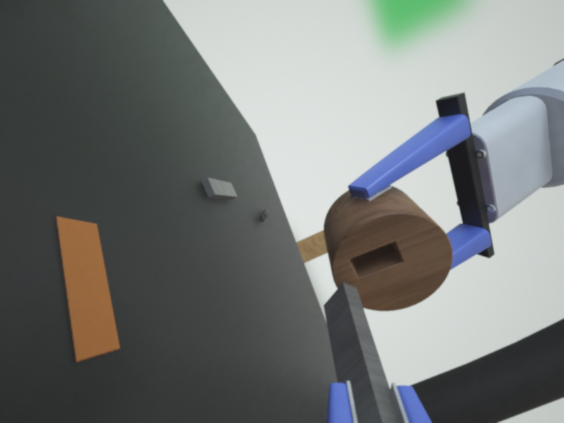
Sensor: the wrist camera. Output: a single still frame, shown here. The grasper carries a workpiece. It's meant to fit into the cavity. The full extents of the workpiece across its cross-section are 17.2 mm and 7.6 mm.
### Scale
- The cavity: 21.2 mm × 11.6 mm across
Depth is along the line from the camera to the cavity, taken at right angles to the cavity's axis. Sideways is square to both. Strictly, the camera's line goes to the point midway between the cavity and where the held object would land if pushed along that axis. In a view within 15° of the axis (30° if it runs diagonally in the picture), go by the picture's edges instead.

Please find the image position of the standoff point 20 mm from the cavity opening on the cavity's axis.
[389, 290]

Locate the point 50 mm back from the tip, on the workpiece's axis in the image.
[369, 413]

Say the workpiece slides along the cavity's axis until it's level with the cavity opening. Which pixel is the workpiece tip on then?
[339, 294]

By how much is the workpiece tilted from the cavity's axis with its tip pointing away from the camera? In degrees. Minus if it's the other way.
-7

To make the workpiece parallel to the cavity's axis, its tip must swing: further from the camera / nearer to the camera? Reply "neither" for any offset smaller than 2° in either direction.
further

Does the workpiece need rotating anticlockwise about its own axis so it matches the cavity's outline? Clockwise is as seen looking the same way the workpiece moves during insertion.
no

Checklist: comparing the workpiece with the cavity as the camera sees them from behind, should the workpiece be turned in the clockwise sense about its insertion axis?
Yes

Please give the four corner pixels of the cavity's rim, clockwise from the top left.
[349, 260], [394, 242], [403, 262], [358, 278]

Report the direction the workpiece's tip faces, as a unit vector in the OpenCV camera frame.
[-0.02, -0.51, 0.86]

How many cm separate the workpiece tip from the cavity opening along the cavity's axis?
0.1 cm

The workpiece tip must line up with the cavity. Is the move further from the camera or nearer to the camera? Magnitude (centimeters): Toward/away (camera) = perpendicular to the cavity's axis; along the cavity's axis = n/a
nearer, 1.3 cm

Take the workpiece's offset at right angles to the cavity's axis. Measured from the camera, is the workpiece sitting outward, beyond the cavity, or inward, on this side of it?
Outward

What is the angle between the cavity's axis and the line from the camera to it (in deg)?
37°

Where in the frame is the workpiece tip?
[339, 295]
